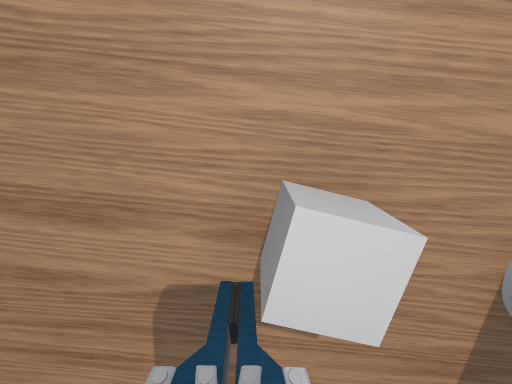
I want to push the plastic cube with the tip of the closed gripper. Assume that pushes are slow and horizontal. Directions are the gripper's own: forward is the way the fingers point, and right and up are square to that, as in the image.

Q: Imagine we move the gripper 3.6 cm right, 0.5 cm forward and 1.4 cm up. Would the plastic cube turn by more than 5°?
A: Yes

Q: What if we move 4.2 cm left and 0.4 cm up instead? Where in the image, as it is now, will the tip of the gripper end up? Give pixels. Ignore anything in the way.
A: [149, 288]
